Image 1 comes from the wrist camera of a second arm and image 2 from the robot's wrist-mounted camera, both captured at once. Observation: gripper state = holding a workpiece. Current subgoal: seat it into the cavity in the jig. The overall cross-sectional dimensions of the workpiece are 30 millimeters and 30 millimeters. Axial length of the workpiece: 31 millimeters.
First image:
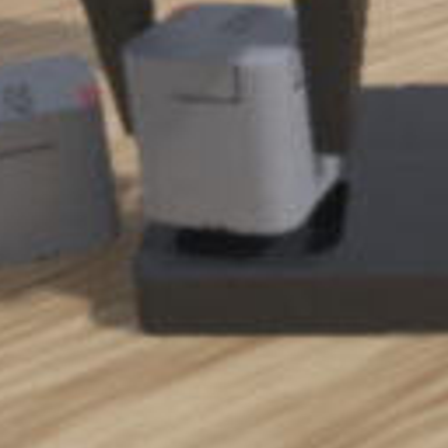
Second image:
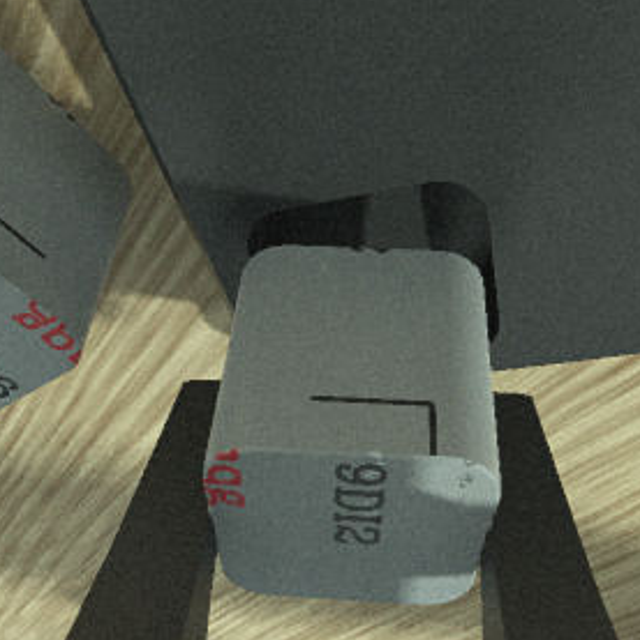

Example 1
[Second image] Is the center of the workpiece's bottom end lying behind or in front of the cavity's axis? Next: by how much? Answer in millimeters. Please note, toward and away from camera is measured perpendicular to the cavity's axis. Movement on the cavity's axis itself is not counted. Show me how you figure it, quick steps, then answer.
The second image: leading end at [358, 338], cavity at [378, 291]
The first image: leading end at [243, 192], cavity at [264, 213]
Let g be the gap along the axis, d the offset away from the second image's camera, and s the offset to the right in the second image
s ≈ -2.4 mm
In the second image it looks 6.2 mm out along the axis: 0.67 g + 0.74 d + 0.01 s = 6.2
In the first image it looks 4.3 mm out along the axis: 0.88 g - 0.44 d - 0.19 s = 4.3
Solving: g = 5.9 mm, d = 3.1 mm
Answer: behind, 3.1 mm

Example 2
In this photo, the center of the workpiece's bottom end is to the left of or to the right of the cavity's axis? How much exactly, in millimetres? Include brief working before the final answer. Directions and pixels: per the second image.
Leading end at [358, 338], cavity at [378, 291]
Gap along the axis ≈ 5.9 mm
Pushed straight in, it lands at [360, 307]
Its miss has a component of 17.4 px to the left
Scale that way ≈ 7.35 px/mm
Offset = 17.4 / 7.35 = 2.4 mm
Answer: left, 2.4 mm

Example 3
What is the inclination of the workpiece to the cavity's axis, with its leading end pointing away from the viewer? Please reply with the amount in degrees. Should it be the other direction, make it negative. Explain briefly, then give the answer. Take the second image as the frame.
If it were straight, the workpiece would be seen about 46° from end-on
It's seen about 44° from end-on
Its tail end leans 46 - 44 = 2° toward the viewer, so its leading end points away from the viewer
Answer: 2

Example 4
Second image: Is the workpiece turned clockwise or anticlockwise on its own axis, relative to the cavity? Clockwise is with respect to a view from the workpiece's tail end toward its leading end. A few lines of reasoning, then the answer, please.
Across its leading end, its midline runs from [247, 333] to [471, 343]
Matched to the cavity, that would run from [252, 353] to [472, 322]
So it's rolled about 14° clockwise
Answer: clockwise

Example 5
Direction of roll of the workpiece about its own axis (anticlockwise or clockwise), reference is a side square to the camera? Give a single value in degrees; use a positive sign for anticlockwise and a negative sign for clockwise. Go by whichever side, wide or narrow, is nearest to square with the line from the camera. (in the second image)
0

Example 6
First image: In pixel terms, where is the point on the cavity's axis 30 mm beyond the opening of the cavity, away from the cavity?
[248, 65]

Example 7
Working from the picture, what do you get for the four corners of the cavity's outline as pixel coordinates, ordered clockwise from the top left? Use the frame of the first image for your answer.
[196, 177], [352, 173], [340, 254], [167, 257]

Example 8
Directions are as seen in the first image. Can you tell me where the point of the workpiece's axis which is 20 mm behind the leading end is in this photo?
[233, 91]

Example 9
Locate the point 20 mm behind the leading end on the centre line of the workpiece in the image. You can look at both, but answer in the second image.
[352, 455]

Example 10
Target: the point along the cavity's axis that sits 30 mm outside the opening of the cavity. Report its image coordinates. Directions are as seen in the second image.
[372, 473]

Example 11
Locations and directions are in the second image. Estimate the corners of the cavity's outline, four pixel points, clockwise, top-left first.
[232, 219], [483, 171], [503, 352], [300, 379]

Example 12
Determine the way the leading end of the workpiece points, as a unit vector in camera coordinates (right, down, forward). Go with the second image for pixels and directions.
[0.08, -0.79, 0.60]

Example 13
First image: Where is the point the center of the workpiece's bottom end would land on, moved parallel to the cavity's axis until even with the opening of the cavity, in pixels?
[246, 220]
